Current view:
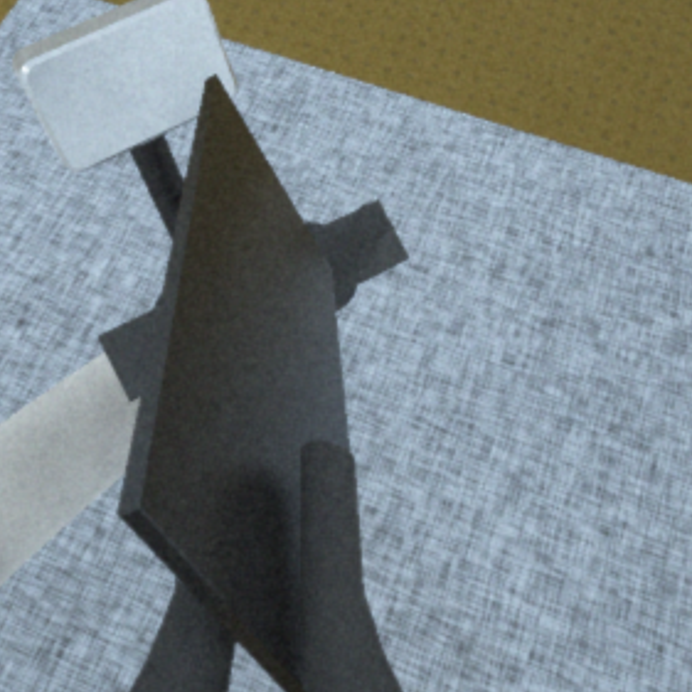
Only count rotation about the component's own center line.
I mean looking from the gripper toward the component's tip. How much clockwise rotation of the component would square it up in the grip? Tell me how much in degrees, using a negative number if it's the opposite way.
25
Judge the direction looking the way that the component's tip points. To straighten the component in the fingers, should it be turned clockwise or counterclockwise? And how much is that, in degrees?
Clockwise, 25°
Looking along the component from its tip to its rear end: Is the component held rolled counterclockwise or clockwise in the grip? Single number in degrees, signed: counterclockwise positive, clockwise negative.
-25
